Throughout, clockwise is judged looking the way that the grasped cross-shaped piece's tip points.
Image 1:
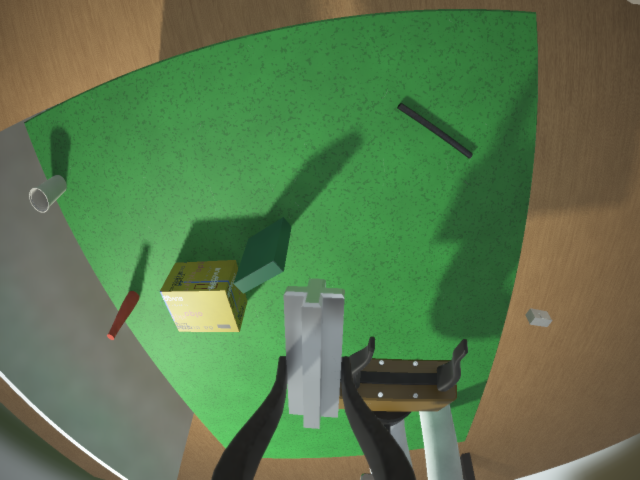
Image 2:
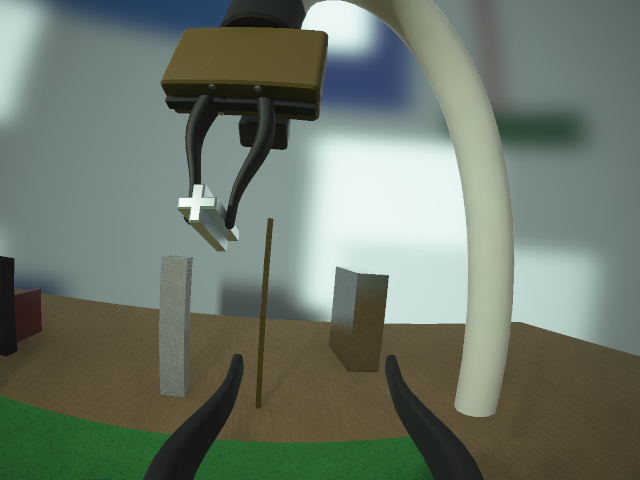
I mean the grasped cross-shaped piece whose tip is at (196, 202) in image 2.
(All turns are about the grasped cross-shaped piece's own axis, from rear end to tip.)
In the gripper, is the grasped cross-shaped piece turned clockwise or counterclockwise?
Clockwise

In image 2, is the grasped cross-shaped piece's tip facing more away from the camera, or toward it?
Toward
